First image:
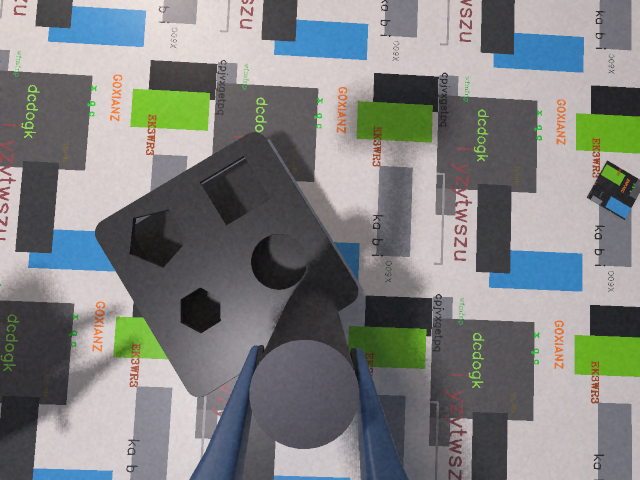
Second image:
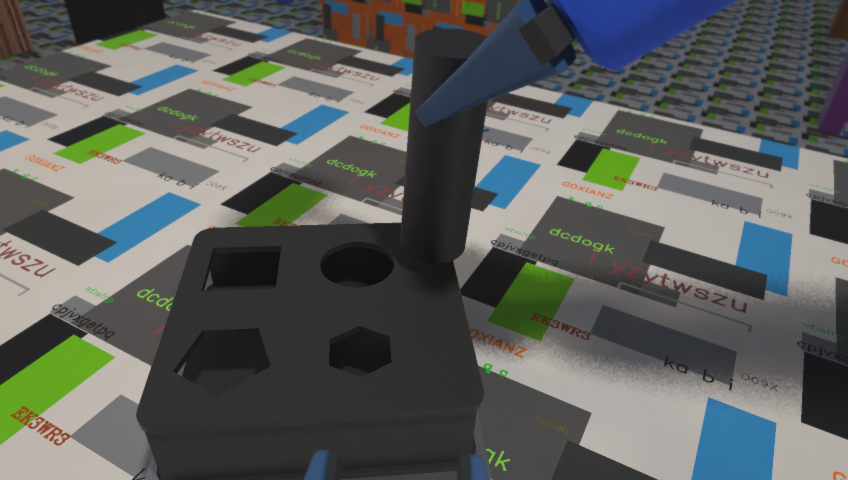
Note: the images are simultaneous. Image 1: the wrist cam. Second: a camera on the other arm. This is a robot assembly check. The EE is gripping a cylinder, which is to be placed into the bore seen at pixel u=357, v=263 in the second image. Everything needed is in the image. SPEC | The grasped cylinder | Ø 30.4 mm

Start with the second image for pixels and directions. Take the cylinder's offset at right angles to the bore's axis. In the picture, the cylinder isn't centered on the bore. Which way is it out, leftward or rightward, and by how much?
Rightward, 34.8 mm
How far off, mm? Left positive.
-34.8 mm
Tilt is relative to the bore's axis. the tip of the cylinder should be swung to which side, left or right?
right
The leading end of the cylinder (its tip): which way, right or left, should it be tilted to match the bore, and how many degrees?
Right, 2°
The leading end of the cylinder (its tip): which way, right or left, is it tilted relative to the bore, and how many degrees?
Left, 2°
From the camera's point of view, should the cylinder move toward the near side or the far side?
Toward the near side.
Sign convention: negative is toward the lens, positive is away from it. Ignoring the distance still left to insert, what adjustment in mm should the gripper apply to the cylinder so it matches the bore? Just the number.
-4.2
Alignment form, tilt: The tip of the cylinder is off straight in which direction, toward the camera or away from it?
The tip is off straight by 2° away from the camera.
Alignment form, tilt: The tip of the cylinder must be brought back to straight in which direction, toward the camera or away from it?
The tip must be brought back 2° toward the camera.
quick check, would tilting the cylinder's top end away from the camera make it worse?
no
